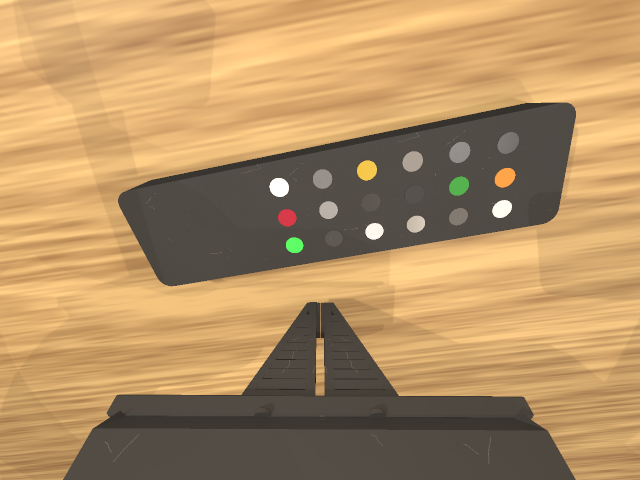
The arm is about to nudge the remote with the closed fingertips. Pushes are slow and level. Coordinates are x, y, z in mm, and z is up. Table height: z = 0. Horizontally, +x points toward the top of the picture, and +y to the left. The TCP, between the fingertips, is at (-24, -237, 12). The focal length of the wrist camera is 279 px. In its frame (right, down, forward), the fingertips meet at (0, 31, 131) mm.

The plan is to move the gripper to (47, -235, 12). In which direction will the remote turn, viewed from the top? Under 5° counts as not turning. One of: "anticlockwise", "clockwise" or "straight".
clockwise
